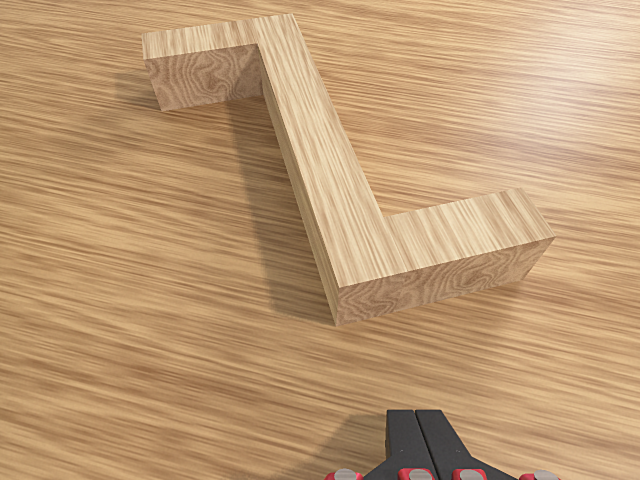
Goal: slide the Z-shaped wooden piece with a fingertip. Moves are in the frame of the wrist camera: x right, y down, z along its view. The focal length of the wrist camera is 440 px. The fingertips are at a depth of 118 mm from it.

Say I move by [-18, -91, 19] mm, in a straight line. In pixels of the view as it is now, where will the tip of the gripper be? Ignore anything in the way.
[342, 111]

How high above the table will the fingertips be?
45 mm

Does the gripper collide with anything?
Yes

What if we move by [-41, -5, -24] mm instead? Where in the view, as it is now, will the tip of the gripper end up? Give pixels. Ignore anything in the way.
[244, 453]

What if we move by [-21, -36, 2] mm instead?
[334, 294]

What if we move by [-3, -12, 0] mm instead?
[401, 383]

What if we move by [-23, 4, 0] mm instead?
[328, 444]
